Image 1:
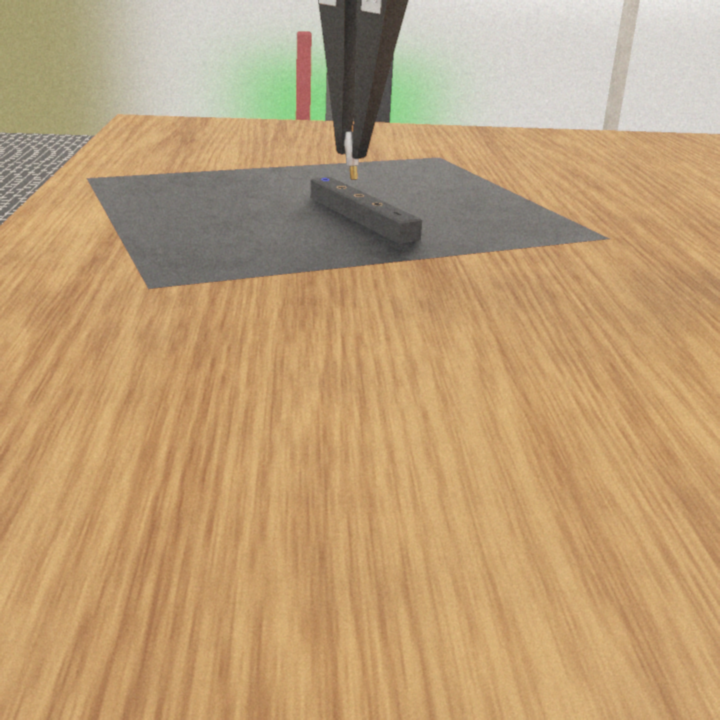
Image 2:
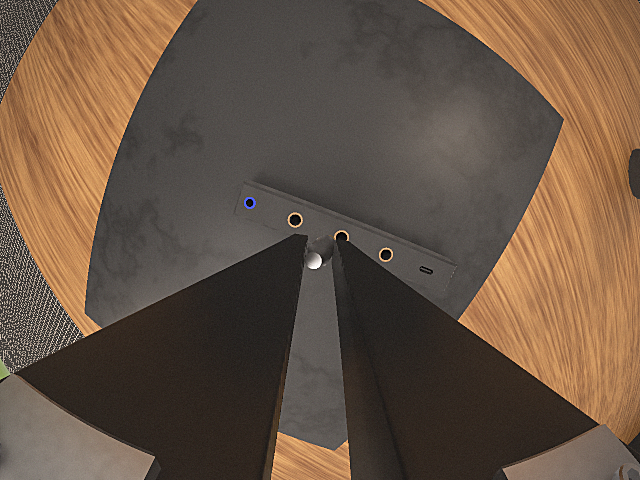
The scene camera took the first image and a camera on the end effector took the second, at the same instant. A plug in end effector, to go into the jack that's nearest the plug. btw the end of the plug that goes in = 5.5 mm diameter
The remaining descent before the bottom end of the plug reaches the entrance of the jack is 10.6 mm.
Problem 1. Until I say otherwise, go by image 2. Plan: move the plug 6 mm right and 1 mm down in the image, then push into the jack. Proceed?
No. Tilt the plug's back end 10 degrees right, pivoting on its tip. Then make that move, and push it straight in.
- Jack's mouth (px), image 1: (359, 195)
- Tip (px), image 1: (354, 179)
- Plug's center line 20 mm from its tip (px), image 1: (351, 152)
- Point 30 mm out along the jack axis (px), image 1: (360, 155)
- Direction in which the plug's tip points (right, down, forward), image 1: [0.08, 0.94, 0.33]
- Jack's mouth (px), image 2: (341, 237)
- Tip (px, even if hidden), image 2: (330, 240)
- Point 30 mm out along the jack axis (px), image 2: (344, 253)
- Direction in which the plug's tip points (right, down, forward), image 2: [0.21, -0.20, 0.96]
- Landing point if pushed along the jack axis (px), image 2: (330, 235)
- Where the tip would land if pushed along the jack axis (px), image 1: (353, 193)
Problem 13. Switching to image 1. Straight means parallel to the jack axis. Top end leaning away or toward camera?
away
